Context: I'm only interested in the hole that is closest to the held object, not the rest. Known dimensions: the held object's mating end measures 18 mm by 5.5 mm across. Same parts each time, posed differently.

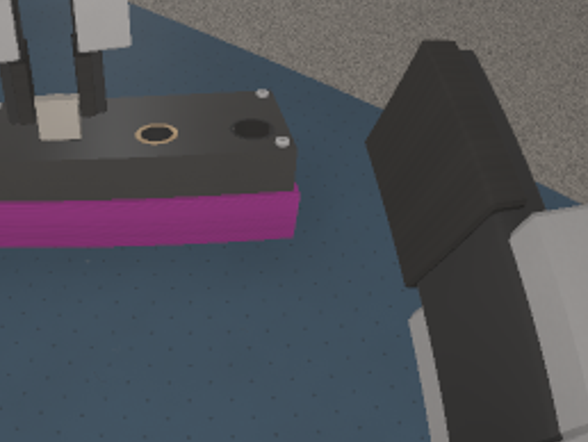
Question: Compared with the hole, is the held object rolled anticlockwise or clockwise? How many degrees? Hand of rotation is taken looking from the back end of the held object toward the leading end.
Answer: 0.0°
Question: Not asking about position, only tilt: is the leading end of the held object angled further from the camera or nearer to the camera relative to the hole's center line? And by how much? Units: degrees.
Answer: 0.0°
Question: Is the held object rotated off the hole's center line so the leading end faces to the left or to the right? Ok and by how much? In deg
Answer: 0.1° right
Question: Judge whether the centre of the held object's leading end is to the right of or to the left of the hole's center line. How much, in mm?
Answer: 0 mm

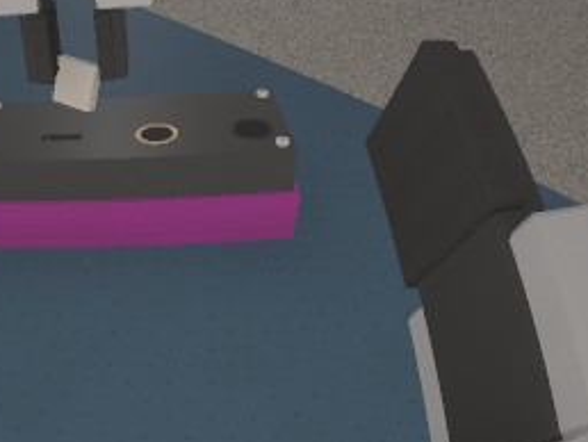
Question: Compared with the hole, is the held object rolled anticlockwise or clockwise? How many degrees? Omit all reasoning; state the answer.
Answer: 26.4° clockwise
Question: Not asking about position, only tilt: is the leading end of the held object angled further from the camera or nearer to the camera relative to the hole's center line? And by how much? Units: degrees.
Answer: 8.2° nearer
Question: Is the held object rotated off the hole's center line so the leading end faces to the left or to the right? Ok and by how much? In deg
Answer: 15.4° left
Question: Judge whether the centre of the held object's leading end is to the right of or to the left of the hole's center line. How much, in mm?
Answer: 7 mm right

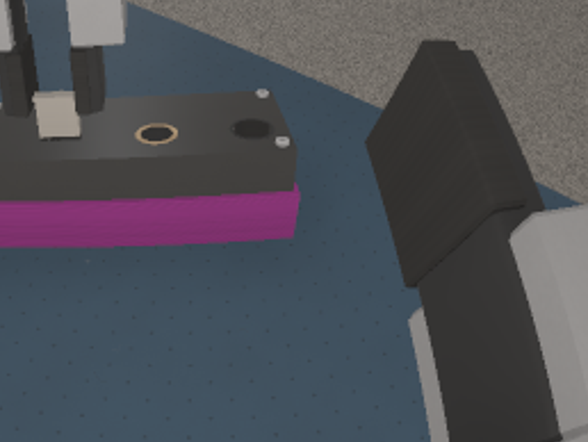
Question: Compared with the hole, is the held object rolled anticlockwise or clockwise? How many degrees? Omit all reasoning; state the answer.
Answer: 0.0°
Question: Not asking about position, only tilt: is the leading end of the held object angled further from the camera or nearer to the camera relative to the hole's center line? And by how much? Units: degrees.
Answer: 0.0°
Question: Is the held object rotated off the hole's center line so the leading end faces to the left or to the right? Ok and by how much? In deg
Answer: 0.0°
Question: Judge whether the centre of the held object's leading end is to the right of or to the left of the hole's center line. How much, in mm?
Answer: 0 mm

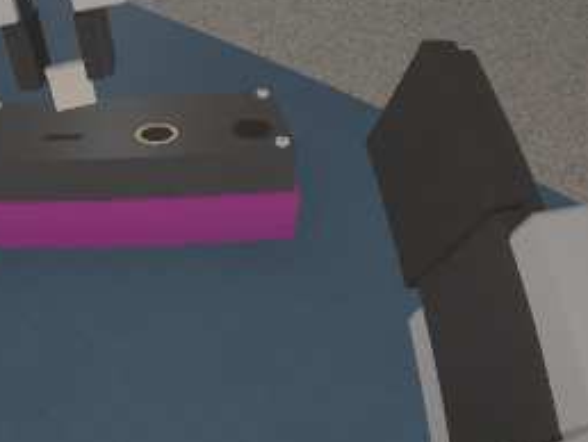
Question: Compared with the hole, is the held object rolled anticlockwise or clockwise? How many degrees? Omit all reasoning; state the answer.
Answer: 9.8° anticlockwise
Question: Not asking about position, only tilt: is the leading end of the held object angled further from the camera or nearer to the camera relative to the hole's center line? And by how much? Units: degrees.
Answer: 1.6° nearer
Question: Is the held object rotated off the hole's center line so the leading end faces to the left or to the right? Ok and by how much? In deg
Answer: 6.7° right
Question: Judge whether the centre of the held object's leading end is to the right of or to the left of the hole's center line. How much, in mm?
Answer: 8 mm right
